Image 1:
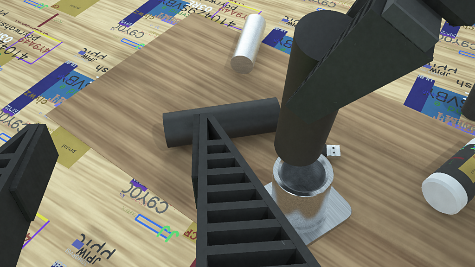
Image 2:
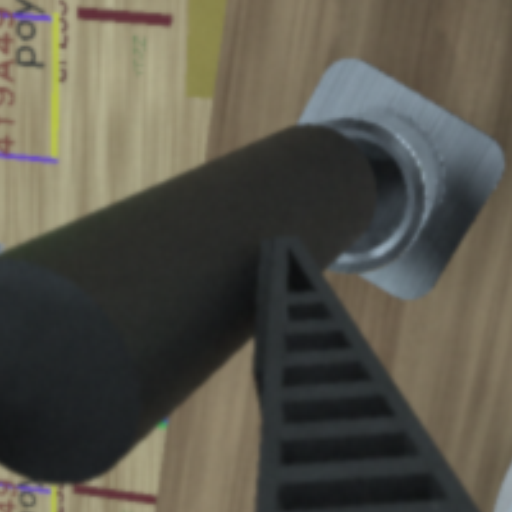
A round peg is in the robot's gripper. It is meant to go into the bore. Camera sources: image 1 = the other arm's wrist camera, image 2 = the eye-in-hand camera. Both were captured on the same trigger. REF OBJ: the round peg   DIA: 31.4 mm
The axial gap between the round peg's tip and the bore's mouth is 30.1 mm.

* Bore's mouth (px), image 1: (303,170)
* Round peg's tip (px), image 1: (298,144)
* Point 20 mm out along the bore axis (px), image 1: (305,153)
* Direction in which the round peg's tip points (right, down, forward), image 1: [-0.02, 0.50, 0.87]
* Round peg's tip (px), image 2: (312,190)
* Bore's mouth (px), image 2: (347,197)
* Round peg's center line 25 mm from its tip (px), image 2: (270,218)
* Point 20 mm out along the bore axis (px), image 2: (334,206)
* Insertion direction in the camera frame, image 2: [0.12, -0.20, 0.97]
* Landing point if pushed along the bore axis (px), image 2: (335,178)
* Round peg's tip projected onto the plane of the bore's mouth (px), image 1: (294,171)

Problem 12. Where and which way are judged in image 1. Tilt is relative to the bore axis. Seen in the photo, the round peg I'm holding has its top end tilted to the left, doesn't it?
No

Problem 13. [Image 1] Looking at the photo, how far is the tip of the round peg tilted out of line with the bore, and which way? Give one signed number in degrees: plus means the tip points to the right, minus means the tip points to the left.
-5°

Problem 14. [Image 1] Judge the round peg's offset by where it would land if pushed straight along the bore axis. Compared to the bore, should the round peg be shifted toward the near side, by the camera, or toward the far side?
Toward the far side, 1.8 mm.

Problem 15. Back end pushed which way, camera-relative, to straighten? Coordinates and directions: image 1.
Away from the camera.

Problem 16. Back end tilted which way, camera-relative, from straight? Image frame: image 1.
Toward the camera.
